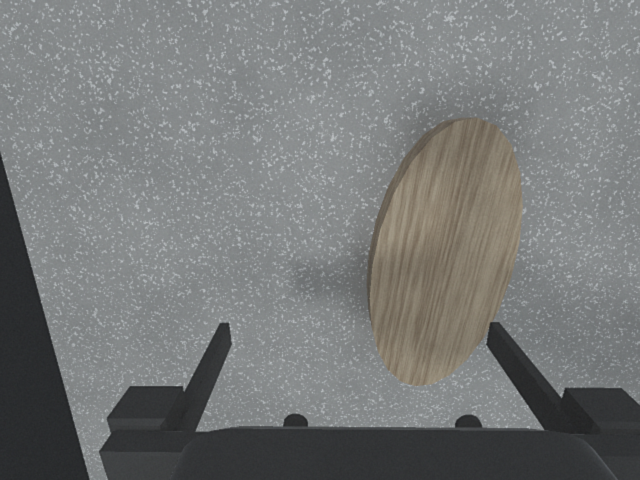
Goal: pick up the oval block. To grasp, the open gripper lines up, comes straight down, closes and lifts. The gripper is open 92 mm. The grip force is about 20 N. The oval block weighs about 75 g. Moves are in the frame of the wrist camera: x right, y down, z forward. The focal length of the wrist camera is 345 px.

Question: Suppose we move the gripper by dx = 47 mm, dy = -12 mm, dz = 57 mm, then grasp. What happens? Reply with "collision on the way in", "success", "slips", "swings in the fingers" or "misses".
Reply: success
